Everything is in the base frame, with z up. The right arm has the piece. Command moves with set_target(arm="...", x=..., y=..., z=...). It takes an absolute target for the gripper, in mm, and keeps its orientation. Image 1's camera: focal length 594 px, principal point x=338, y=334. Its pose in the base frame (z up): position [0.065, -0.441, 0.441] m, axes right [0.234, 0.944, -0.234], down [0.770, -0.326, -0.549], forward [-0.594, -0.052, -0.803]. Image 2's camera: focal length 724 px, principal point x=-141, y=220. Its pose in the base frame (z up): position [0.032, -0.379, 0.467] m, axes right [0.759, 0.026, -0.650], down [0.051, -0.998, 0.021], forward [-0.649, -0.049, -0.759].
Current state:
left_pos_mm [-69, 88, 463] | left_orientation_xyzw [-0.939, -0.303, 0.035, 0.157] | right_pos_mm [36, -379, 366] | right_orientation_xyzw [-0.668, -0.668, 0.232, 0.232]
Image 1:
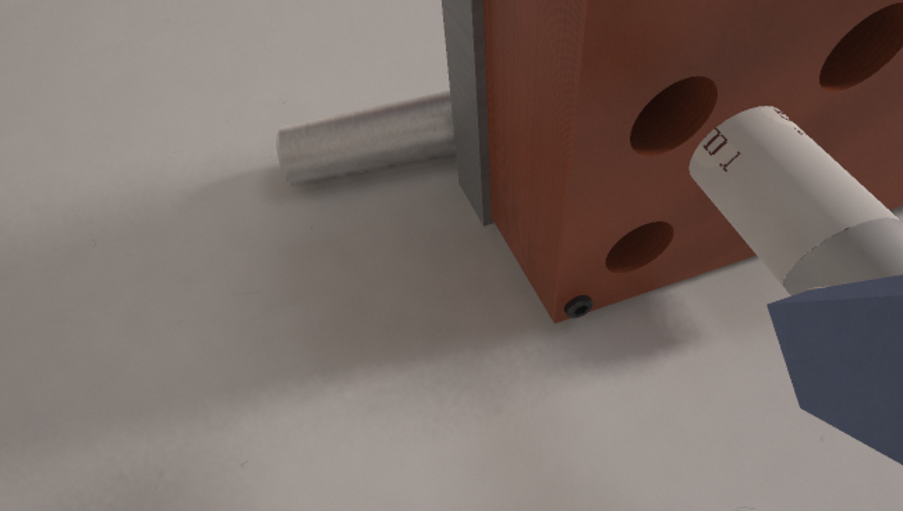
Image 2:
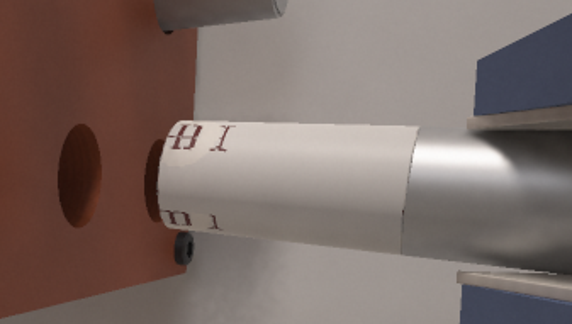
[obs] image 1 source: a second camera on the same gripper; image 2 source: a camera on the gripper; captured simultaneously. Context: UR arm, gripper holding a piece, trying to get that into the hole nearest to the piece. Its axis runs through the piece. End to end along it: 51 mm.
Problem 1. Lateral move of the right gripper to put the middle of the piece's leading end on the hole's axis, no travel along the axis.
set_target(arm="right", x=36, y=-379, z=361)
